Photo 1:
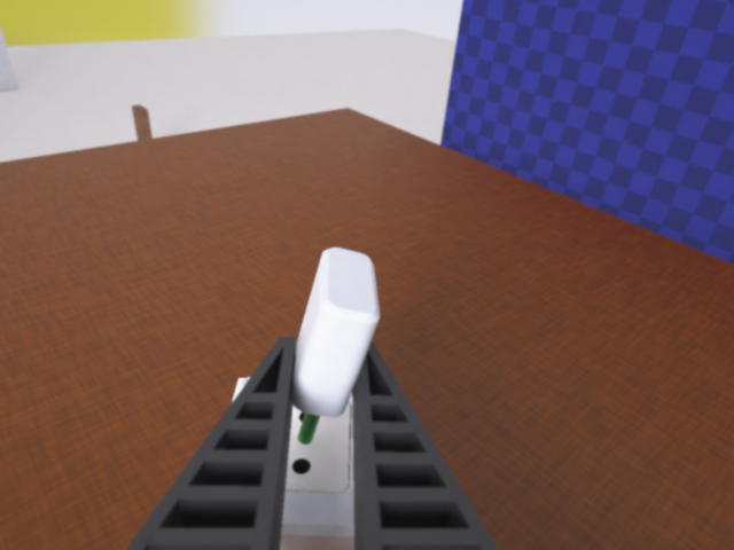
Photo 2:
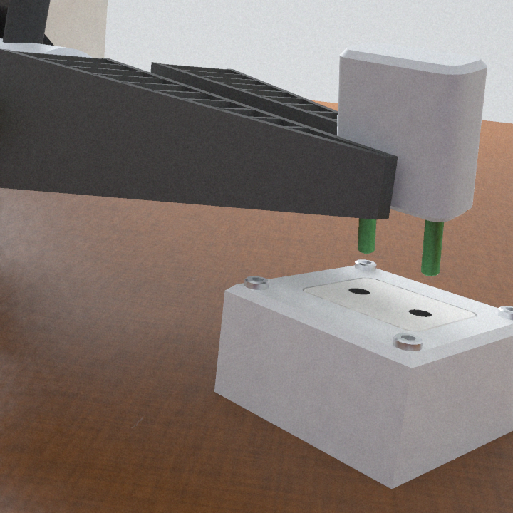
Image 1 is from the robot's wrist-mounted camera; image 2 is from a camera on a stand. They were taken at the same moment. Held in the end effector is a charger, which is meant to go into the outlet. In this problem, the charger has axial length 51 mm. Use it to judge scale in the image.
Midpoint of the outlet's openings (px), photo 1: [304, 440]
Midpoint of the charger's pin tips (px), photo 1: [306, 415]
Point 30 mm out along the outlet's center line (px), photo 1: [305, 370]
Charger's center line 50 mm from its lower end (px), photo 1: [350, 279]
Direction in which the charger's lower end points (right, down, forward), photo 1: [-0.28, 0.83, 0.48]
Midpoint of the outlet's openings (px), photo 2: [388, 301]
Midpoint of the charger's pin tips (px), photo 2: [397, 261]
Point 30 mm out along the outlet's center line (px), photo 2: [407, 183]
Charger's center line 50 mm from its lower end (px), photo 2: [411, 55]
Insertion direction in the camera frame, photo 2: [-0.11, 0.96, 0.24]
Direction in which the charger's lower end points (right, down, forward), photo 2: [0.01, 0.91, 0.42]
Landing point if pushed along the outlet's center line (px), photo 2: [390, 302]
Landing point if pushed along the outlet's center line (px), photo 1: [305, 438]
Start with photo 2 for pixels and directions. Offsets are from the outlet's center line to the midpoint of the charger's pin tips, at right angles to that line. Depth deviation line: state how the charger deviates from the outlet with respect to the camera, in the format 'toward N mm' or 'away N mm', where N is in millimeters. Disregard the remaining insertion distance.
toward 1 mm
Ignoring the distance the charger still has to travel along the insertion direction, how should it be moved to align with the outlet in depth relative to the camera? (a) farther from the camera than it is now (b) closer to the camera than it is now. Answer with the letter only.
a
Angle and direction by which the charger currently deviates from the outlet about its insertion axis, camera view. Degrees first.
2° counterclockwise
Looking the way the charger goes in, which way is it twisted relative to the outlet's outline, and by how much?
Counterclockwise, 2°
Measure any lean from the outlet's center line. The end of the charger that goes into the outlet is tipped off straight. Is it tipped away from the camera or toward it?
away
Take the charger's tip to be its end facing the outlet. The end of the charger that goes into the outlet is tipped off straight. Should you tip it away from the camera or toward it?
toward
